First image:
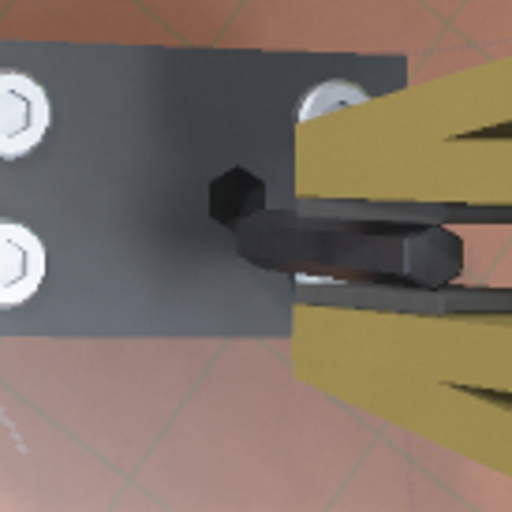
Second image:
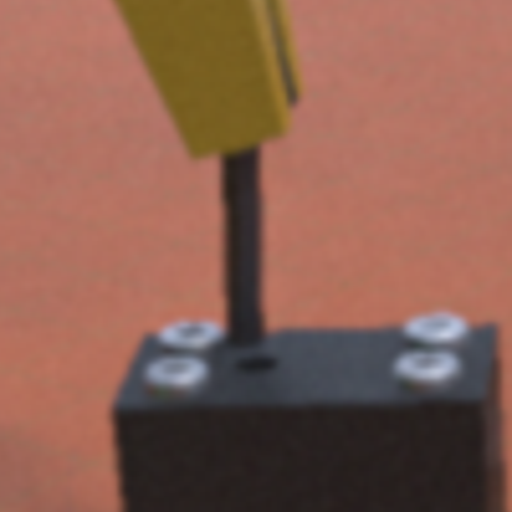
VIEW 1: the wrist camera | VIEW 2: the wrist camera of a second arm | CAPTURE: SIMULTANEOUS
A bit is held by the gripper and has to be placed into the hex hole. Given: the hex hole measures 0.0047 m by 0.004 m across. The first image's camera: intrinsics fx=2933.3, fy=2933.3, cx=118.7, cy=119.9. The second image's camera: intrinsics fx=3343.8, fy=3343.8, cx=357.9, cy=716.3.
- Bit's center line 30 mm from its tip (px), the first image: (420, 255)
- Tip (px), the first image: (260, 238)
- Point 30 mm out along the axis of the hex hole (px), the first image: (420, 208)
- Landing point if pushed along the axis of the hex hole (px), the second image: (246, 354)
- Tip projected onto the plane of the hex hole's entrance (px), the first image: (254, 238)
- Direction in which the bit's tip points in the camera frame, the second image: [0.01, 0.89, 0.45]
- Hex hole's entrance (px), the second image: (256, 364)
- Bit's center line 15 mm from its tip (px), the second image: (241, 189)
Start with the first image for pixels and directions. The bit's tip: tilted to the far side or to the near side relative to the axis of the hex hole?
Far side
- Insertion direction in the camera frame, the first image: [-0.31, 0.01, 0.95]
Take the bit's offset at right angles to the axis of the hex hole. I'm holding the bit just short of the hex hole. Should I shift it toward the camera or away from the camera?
I should shift it toward the camera.
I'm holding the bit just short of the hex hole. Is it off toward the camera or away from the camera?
It's off away from the camera.
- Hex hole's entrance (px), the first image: (237, 199)
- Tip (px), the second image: (245, 342)
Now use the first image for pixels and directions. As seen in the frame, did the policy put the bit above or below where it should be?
Below
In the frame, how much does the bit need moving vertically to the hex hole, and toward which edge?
2.5 mm, toward the top edge
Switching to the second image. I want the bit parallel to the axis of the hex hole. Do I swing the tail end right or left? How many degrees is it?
Left, 3°
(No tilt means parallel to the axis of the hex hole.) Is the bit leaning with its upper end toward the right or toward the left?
Its upper end is leaning toward the right.
